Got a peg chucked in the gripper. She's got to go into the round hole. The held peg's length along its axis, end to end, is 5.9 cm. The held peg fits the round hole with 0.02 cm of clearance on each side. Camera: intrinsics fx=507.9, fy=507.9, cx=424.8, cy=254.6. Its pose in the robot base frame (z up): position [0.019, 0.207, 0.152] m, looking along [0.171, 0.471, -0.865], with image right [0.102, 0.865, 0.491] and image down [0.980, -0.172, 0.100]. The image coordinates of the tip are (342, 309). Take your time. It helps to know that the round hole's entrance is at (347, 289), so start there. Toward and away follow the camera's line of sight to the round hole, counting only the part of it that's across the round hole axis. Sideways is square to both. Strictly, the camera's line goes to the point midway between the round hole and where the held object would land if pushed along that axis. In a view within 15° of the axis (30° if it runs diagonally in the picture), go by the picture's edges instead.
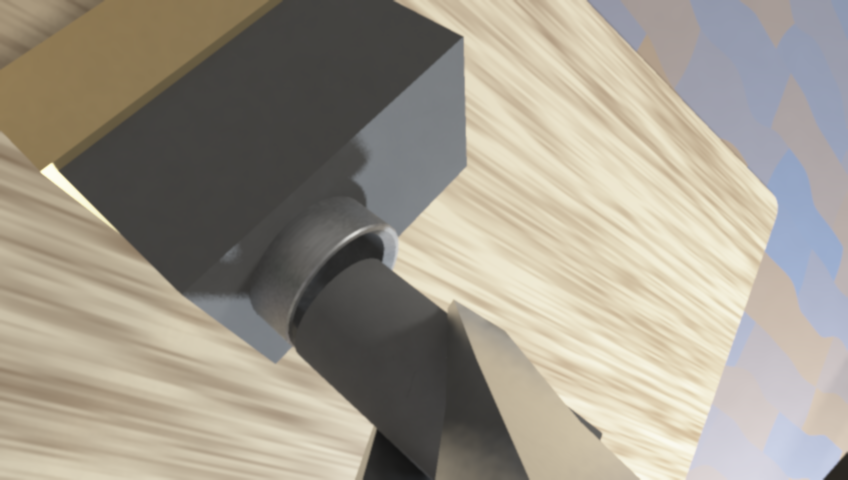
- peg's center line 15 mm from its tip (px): (389, 349)
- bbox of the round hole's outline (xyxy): [299, 237, 390, 338]
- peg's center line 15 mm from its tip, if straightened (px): (389, 349)
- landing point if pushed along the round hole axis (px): (337, 304)
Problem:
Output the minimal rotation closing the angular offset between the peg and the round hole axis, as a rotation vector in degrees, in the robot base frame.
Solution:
[0, 0, 0]
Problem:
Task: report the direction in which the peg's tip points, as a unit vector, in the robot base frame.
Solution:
[-0.56, -0.39, -0.73]
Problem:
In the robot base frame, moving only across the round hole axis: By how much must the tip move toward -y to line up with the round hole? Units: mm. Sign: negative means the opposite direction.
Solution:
-2.6
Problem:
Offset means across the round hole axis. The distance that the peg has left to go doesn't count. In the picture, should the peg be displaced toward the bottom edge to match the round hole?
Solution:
No
